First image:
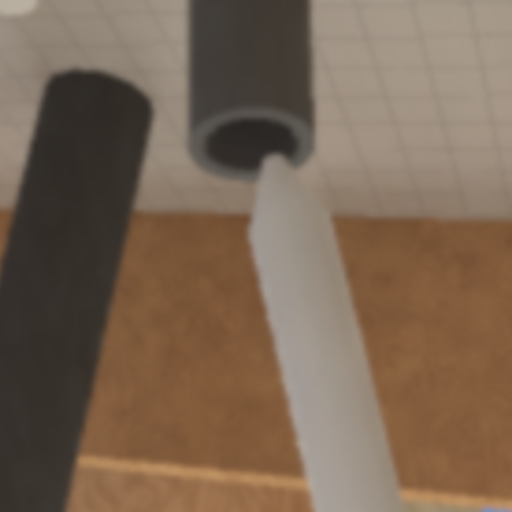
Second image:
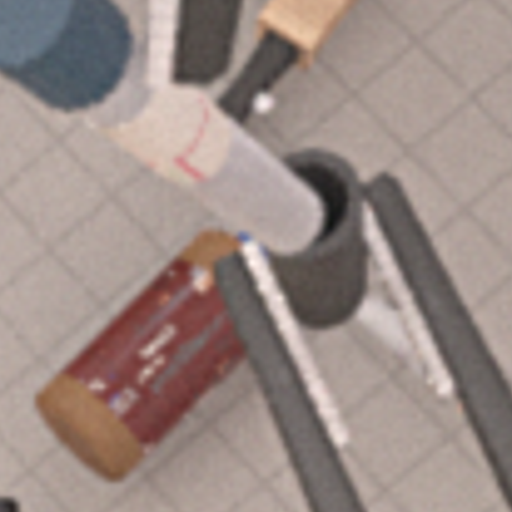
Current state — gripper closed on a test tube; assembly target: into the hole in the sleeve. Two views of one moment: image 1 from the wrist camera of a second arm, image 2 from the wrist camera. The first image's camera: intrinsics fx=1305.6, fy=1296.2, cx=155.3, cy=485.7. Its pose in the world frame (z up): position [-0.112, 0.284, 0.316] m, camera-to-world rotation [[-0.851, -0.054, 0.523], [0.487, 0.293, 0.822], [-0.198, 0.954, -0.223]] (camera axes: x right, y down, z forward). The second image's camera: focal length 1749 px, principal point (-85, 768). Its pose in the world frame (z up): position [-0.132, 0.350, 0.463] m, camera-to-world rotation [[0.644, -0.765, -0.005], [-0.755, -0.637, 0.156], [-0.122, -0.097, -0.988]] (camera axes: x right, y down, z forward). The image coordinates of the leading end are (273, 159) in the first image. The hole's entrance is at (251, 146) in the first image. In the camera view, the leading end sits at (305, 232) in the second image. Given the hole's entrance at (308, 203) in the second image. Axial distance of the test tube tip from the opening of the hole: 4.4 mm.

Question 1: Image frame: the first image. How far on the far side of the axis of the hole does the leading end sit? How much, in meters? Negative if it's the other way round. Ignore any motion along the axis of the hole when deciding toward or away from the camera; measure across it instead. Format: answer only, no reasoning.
-0.0040
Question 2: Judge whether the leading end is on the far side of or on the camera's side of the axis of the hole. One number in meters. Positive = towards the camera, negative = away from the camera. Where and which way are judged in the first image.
0.0040
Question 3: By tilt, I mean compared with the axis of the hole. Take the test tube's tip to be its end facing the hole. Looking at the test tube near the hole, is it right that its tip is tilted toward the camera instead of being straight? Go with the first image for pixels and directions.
Yes
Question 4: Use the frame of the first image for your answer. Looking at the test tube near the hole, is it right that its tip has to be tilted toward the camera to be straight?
No
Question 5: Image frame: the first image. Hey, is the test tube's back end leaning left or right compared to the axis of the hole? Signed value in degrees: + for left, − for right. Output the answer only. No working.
-11.5
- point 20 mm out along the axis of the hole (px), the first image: (254, 315)
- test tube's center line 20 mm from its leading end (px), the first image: (318, 341)
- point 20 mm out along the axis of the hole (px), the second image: (301, 160)
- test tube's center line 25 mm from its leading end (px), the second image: (242, 182)
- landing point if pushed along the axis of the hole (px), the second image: (306, 240)
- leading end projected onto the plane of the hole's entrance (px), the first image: (272, 123)
